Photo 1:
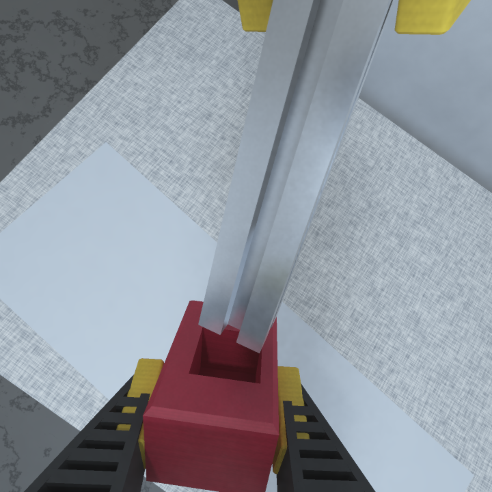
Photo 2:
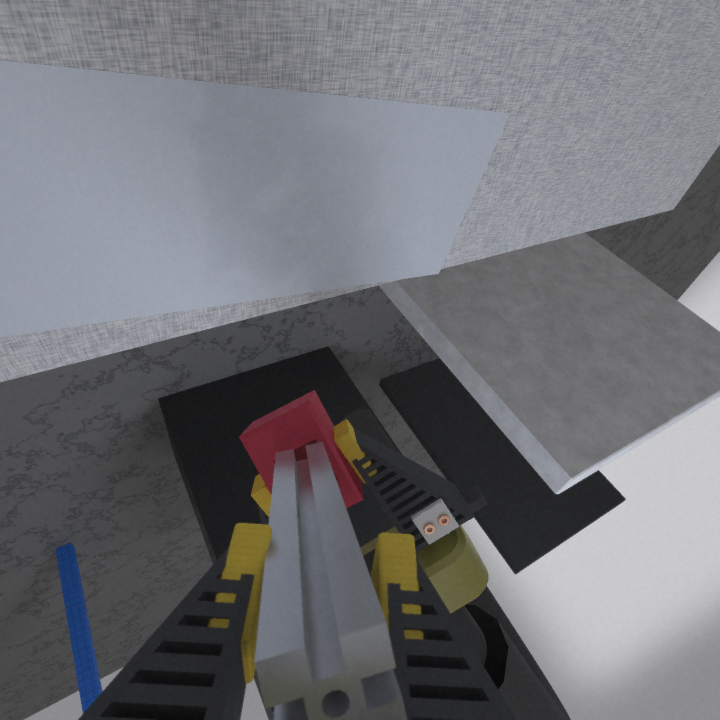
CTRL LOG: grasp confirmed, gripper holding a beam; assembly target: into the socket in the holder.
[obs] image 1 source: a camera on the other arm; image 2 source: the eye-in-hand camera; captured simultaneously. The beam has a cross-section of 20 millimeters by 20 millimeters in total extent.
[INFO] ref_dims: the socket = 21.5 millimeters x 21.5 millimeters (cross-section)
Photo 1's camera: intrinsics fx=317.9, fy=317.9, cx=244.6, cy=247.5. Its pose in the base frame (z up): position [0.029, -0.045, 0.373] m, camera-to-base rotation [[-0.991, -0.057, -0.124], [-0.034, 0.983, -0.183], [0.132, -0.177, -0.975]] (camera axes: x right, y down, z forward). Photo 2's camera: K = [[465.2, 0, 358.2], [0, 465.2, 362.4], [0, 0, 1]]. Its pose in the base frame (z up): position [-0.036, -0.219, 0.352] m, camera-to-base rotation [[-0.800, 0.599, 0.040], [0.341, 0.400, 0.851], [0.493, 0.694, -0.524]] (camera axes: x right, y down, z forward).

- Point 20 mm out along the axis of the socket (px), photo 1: x=234, y=302
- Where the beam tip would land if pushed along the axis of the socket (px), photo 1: x=236, y=346
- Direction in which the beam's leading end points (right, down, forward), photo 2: [-0.15, -0.05, 0.99]
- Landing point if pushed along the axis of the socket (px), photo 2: x=306, y=461
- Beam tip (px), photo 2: x=304, y=469
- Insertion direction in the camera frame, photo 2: [-0.02, -0.10, 1.00]
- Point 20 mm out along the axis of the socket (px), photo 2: x=301, y=486
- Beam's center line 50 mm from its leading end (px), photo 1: x=286, y=168

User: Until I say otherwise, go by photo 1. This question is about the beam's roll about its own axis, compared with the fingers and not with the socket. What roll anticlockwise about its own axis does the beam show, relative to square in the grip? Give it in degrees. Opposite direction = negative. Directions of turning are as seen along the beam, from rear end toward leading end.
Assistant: 17
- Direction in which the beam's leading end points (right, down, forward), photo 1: [-0.24, 0.86, 0.45]

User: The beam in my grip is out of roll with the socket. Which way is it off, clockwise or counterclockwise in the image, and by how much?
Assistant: Clockwise, by 16°.

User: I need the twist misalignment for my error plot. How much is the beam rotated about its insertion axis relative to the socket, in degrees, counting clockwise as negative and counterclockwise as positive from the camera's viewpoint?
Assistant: -16°
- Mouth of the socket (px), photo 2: x=305, y=470
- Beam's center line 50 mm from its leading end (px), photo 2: x=310, y=513
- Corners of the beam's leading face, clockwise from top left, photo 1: x=224, y=292, x=277, y=315, x=259, y=353, x=198, y=324
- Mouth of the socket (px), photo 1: x=228, y=352

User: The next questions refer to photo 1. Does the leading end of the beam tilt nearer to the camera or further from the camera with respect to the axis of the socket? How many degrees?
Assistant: Further, 1°

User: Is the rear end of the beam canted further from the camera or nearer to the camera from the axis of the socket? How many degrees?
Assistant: Nearer, 1°
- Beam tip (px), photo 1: x=240, y=319

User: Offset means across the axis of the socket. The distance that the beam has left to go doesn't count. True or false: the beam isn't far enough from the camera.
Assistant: False

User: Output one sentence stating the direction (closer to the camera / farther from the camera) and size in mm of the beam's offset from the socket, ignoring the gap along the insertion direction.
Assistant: The beam is 3 mm farther from the camera.
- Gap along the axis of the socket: 11 mm
